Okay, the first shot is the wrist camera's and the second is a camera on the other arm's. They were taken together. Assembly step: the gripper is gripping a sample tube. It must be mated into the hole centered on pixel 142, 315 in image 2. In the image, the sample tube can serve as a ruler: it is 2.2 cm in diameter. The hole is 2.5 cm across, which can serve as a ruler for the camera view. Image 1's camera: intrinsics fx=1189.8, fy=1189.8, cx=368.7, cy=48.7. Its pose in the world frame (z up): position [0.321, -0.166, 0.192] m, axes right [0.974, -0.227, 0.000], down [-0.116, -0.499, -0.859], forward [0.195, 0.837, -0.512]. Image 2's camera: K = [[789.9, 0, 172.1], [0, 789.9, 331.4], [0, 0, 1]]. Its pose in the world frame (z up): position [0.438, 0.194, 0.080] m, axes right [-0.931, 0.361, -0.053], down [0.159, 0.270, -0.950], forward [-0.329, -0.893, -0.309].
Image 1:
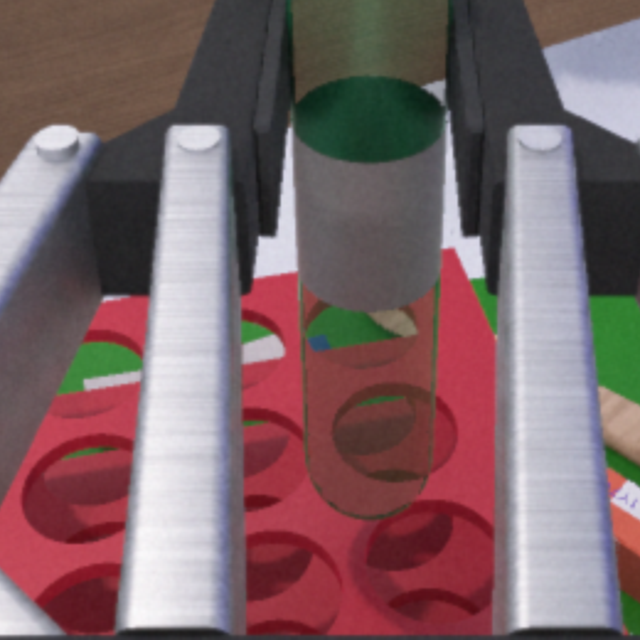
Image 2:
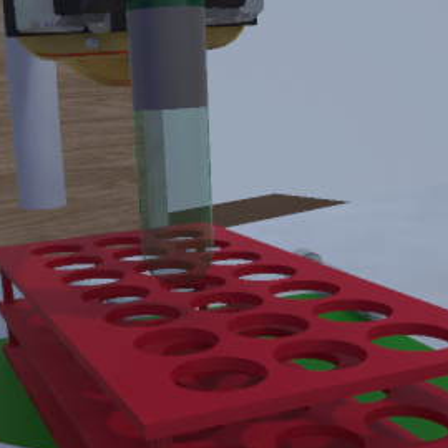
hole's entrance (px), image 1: [435, 558]
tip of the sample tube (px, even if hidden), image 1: [369, 493]
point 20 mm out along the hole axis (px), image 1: [439, 482]
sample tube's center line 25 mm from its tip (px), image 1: [369, 392]
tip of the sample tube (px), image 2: [179, 284]
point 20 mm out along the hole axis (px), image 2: [138, 254]
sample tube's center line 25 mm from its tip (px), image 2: [175, 204]
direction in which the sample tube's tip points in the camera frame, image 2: [0.05, 0.95, 0.31]
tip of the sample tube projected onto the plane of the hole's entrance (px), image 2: [181, 316]
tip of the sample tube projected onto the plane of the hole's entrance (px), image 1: [369, 532]
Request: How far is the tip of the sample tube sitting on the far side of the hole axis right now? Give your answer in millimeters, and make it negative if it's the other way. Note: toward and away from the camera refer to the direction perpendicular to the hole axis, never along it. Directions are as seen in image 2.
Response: -3.9
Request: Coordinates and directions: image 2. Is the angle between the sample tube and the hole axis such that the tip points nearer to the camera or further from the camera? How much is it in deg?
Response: 0°
